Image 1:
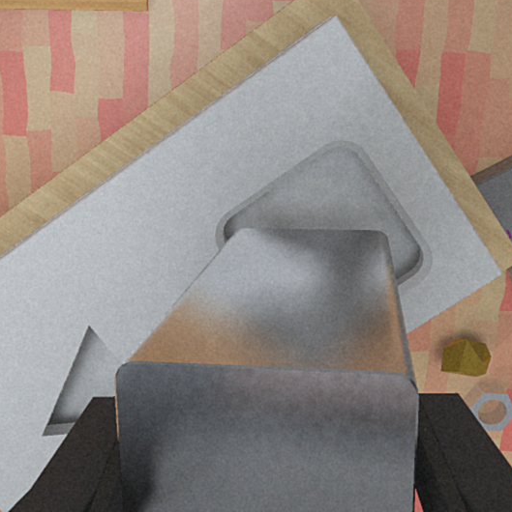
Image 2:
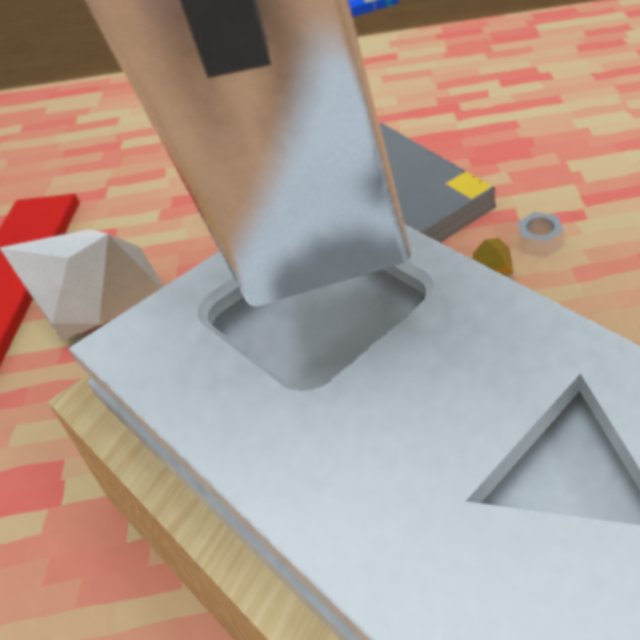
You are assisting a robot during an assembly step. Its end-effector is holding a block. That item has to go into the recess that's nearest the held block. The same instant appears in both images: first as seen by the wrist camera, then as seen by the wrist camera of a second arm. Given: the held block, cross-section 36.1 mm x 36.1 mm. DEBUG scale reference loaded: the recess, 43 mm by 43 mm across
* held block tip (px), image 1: x=309, y=303
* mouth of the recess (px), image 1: x=324, y=248
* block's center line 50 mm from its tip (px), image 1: x=288, y=395
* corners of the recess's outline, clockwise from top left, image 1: x=213, y=230, x=347, y=138, x=433, y=266, x=303, y=349
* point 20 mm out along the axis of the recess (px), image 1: x=332, y=274
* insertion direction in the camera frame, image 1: [-0.01, -0.29, 0.96]
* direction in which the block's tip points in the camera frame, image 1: [0.14, -0.20, 0.97]
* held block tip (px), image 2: x=318, y=225
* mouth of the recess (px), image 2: x=315, y=296
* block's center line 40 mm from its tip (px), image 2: x=266, y=85
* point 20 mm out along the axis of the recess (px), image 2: x=300, y=236
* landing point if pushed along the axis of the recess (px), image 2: x=338, y=308
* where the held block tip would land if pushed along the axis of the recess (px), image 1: x=301, y=266

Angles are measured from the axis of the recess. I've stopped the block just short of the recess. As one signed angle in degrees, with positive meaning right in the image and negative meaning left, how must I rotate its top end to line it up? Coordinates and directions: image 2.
5°

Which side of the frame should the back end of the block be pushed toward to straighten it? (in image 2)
Right

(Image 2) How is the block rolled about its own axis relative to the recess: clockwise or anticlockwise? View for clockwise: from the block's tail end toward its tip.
clockwise

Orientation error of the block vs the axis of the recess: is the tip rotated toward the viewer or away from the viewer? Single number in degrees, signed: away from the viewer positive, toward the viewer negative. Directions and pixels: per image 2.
8

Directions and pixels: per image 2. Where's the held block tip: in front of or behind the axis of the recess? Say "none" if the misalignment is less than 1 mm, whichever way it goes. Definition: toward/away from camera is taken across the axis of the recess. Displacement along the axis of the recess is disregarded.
in front

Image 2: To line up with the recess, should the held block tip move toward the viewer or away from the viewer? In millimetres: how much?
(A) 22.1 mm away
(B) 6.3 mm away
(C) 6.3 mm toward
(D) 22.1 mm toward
B
